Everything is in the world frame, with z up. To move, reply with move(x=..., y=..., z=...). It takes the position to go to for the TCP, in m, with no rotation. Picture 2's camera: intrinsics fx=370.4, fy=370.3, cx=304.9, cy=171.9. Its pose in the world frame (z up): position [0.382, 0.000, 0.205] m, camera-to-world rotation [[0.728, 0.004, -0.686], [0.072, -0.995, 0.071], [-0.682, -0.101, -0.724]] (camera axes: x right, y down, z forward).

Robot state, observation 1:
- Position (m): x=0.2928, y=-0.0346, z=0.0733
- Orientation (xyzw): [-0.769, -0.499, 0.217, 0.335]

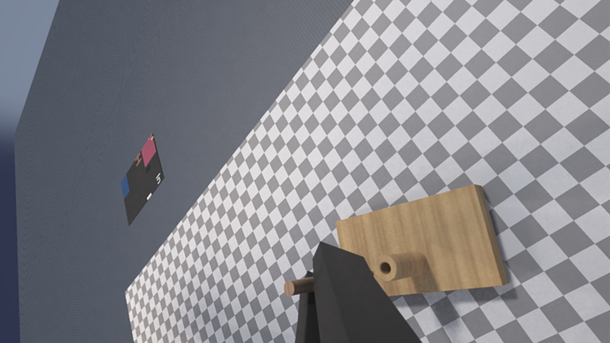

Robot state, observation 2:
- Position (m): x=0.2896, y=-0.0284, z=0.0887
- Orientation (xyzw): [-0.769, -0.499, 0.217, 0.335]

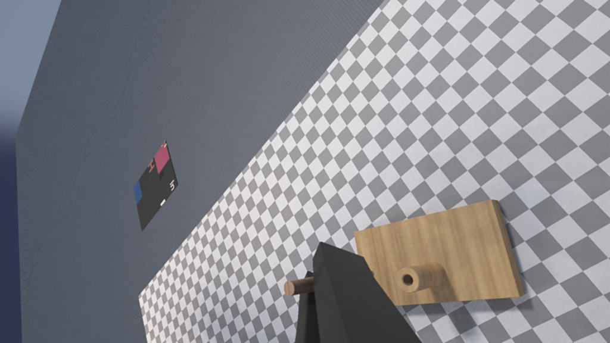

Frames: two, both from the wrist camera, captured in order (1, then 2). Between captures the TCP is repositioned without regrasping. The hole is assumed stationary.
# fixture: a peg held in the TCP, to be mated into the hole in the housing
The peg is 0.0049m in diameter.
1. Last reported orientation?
[-0.769, -0.499, 0.217, 0.335]
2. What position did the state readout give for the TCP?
x=0.2896, y=-0.0284, z=0.0887
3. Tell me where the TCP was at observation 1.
x=0.2928, y=-0.0346, z=0.0733
